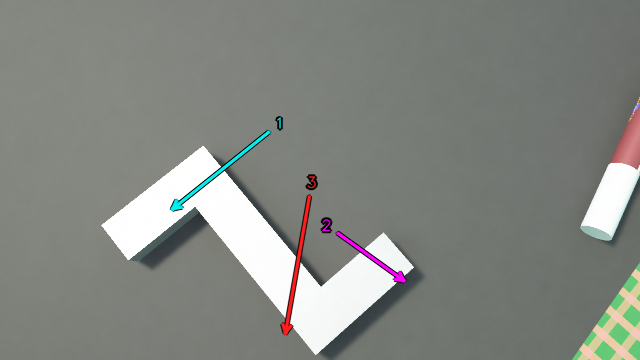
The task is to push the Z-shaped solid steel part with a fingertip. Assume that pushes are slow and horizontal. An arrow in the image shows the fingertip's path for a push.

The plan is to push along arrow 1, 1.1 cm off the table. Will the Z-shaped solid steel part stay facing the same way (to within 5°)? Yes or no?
No
